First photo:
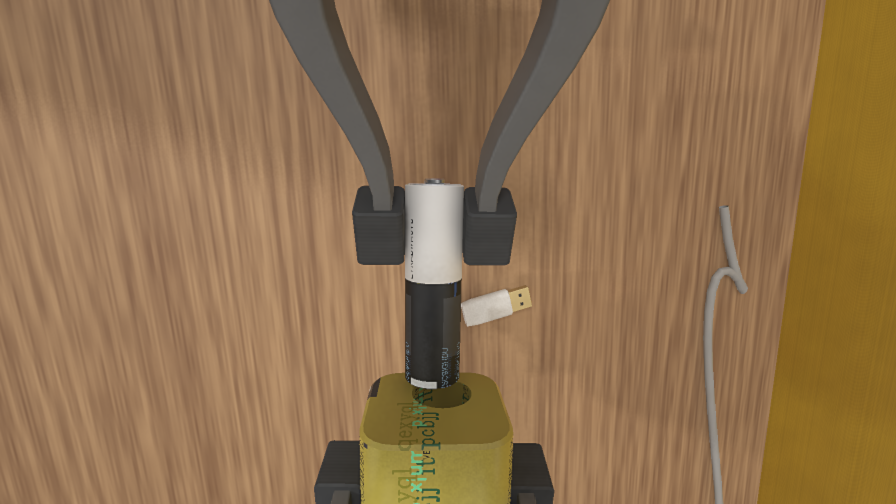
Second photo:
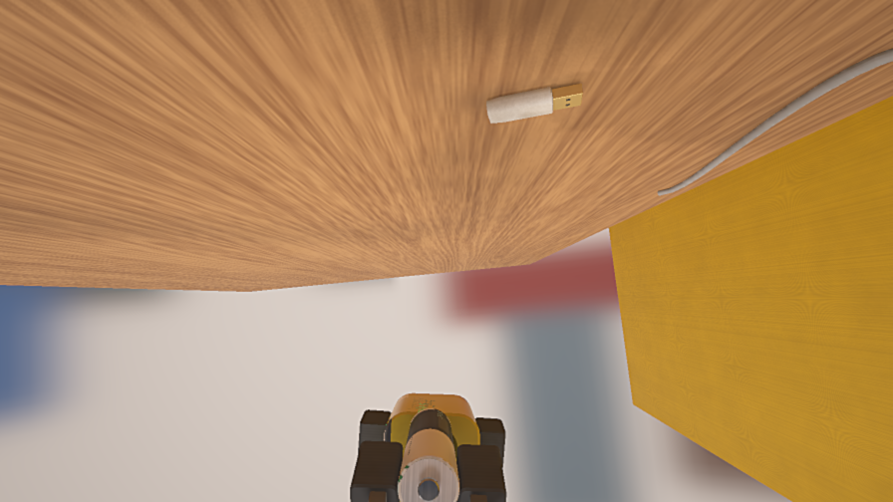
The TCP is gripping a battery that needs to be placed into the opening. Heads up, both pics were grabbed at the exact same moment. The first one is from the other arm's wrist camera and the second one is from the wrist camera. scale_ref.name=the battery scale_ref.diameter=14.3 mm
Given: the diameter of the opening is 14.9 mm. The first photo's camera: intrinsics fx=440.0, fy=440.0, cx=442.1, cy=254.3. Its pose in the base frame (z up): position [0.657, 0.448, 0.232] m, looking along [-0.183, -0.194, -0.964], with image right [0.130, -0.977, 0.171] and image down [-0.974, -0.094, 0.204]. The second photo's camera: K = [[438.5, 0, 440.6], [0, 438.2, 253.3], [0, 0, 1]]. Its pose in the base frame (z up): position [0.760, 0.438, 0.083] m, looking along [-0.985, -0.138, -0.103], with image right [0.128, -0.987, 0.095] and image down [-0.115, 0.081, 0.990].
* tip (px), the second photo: [430, 429]
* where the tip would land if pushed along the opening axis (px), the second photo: [430, 428]

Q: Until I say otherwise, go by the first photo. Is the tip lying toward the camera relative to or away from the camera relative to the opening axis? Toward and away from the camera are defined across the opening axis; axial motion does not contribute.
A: away

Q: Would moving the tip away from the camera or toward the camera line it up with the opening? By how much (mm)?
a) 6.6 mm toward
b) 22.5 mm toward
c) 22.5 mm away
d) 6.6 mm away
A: a
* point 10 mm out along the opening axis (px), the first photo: [442, 354]
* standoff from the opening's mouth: 0.9 mm
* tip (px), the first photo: [432, 376]
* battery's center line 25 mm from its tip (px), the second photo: [429, 453]
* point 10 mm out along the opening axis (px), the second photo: [436, 459]
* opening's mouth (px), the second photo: [436, 449]
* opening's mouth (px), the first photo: [441, 392]
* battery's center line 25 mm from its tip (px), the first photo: [433, 284]

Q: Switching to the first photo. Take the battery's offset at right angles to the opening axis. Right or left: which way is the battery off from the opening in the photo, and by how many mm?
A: Left, 2.5 mm

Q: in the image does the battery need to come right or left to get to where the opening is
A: right
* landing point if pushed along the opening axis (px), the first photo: [432, 380]
